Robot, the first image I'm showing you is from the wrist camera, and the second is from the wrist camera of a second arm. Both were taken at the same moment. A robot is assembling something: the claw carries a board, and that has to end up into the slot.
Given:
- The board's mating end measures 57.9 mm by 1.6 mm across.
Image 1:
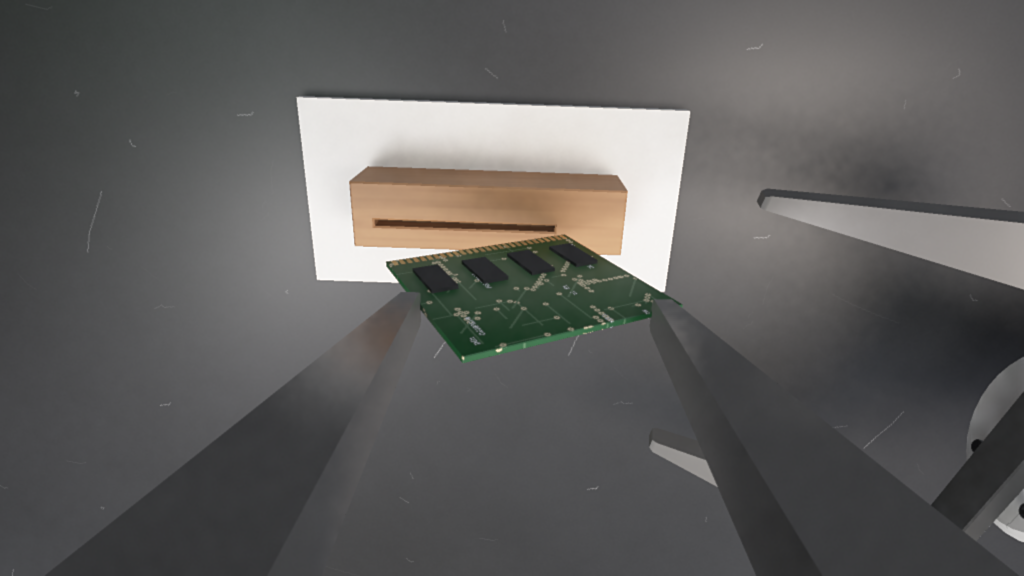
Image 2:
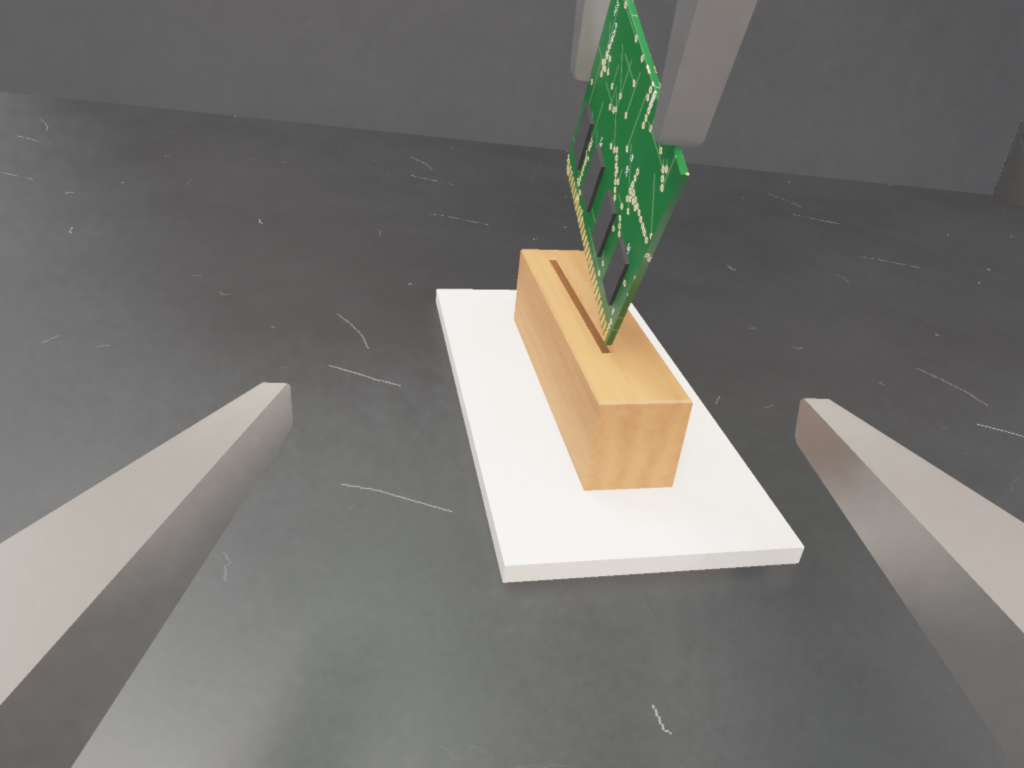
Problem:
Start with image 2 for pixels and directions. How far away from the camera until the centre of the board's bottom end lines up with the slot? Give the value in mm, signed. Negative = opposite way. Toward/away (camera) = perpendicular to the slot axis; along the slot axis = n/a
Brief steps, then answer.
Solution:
Image 2: leading end at (586, 249), slot at (577, 299)
Image 1: leading end at (481, 249), slot at (464, 226)
Let g be the gap along the axis, d the offset away from image 2's camera, and s the offset to the right in image 2
s ≈ 0.5 mm
In image 2 it looks 12.8 mm out along the axis: 0.91 g + 0.4 d = 12.8
In image 1 it looks 6.8 mm across the axis (right is positive): -1.0 d + 0.01 s = 6.8
Solving: g = 17.1 mm, d = -6.8 mm
So: 6.8
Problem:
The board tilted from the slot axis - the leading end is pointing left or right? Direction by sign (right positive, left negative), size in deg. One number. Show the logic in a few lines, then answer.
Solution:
Leading end at (586, 249)
50 mm back along its center line: (643, 86)
If it were straight, that would be at (619, 35)
The difference has a component of 29.4 px right
At about 4.78 px/mm, that's 29.4 / 4.78 = 6.2 mm
Its back end leans asin(6.2 / 50) = 7° that way, so its leading end points left
So: -7
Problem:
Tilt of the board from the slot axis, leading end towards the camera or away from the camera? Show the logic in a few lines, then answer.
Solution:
If it were straight, the board would be seen about 70° from end-on
It's seen about 43° from end-on
Its back end leans 70 - 43 = 27° towards the camera, so its leading end points away from the camera
So: Away
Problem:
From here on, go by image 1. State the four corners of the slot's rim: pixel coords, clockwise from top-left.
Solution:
(375, 219), (553, 226), (553, 232), (375, 226)
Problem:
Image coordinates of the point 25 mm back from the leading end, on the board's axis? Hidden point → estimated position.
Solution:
(520, 280)
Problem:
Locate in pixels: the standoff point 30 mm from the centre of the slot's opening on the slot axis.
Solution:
(453, 258)
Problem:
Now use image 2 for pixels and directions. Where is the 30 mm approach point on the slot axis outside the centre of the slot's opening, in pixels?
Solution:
(593, 191)
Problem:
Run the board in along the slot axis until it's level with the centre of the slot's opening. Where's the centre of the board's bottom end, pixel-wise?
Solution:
(577, 310)
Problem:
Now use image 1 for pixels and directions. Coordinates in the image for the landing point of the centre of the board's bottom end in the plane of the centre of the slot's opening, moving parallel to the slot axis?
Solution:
(485, 231)
